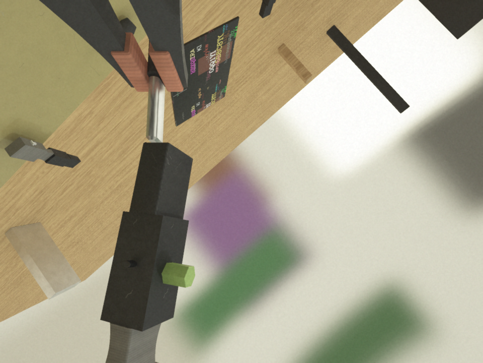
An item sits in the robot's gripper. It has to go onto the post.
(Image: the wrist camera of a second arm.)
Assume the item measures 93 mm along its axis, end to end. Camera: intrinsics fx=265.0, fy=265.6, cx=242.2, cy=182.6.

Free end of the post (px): (154, 142)
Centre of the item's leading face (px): (169, 150)
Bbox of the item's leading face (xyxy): [142, 141, 193, 158]
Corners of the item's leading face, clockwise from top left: (142, 141), (168, 142), (193, 158), (170, 158)
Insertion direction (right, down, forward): [0.00, -0.99, 0.15]
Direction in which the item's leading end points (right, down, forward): [0.12, -0.97, 0.20]
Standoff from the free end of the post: 7.6 mm
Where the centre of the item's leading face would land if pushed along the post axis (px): (170, 127)
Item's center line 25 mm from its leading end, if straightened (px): (166, 231)
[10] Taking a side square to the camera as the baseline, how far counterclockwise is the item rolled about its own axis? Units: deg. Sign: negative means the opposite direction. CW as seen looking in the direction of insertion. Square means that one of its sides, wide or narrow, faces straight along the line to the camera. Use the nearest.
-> 36
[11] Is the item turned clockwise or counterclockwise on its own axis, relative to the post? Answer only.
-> Counterclockwise
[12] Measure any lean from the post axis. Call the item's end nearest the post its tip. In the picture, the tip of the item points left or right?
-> right
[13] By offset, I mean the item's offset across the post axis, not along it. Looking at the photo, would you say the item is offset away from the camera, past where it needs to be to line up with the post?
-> No
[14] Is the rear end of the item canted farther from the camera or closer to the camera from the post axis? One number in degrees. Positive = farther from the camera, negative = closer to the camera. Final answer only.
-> -1
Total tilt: 8 deg
